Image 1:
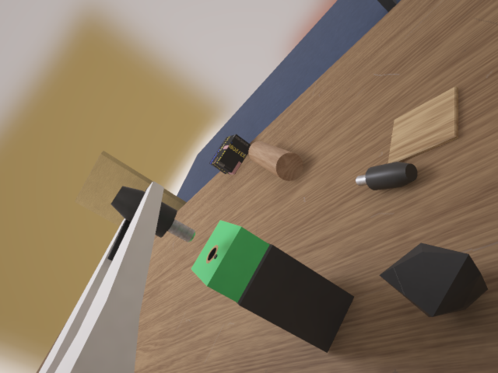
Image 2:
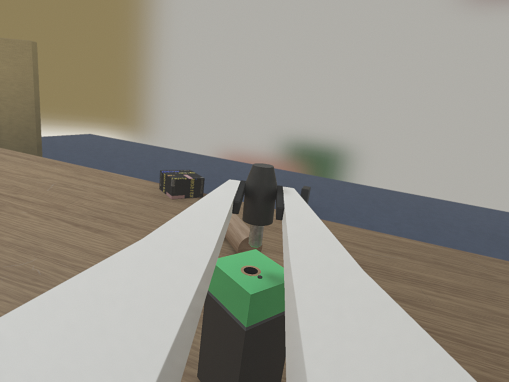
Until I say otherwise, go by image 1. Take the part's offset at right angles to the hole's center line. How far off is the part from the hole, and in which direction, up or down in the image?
1.9 mm up
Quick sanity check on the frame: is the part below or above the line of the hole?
Above
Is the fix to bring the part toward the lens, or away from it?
Toward the lens, 1.6 mm.
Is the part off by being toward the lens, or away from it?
Away from the lens, 1.6 mm.
